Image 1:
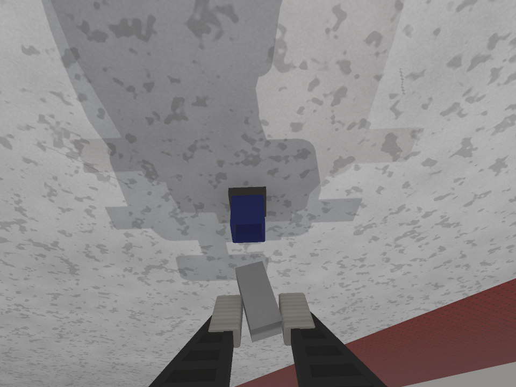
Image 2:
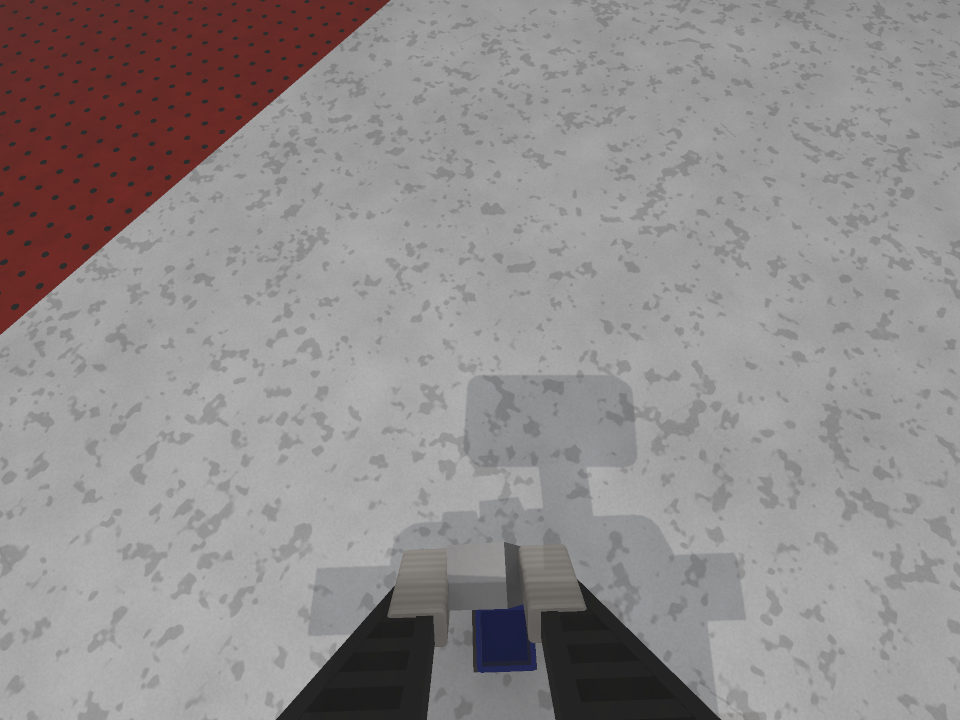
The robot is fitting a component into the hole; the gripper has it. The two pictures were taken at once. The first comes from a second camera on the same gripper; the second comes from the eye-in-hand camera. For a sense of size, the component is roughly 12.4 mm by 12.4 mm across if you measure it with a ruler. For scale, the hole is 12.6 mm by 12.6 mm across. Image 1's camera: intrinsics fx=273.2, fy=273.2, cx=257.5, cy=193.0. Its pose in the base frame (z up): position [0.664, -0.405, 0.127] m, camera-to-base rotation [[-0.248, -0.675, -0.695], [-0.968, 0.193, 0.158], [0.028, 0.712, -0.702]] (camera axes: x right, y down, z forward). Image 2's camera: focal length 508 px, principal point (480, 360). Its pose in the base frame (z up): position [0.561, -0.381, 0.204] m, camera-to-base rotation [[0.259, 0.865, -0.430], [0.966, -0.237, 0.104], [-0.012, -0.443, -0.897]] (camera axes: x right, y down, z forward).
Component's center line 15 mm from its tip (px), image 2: (490, 575)
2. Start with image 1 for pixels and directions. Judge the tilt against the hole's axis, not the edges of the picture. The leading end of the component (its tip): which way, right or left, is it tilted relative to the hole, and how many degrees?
Left, 14°
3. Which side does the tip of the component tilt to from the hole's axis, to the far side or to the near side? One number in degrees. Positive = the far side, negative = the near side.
4
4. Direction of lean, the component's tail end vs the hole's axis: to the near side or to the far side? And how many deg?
Near side, 4°
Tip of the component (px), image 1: (249, 271)
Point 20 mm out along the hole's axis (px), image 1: (248, 274)
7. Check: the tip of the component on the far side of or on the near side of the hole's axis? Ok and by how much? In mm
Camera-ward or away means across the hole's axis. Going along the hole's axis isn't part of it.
Far side, 14 mm
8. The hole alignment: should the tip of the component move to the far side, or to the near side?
Near side
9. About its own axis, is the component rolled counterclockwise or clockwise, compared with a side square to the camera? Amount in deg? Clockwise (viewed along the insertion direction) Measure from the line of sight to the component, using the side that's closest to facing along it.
Clockwise, 6°
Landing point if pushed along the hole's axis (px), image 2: (503, 578)
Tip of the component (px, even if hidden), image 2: (504, 575)
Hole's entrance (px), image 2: (505, 637)
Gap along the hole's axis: 11 mm
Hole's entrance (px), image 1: (248, 232)
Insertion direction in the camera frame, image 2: [0.01, 0.44, 0.90]
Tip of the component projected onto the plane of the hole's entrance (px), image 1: (249, 250)
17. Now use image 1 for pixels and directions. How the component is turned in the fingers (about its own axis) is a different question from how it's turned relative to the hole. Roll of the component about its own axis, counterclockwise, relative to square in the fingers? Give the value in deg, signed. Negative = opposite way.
0
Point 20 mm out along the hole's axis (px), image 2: (508, 641)
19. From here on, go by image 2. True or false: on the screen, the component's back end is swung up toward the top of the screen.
False
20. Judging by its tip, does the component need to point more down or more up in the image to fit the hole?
down
